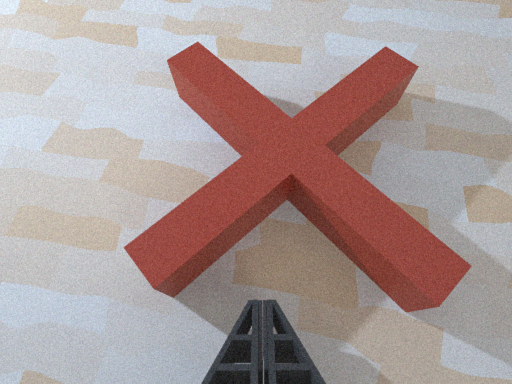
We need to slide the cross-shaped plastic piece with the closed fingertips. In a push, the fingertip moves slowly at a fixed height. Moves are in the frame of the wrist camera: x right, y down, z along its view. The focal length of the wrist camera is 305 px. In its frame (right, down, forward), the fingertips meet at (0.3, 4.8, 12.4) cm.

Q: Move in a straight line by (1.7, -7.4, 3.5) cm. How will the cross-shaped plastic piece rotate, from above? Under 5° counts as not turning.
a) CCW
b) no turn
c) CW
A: b
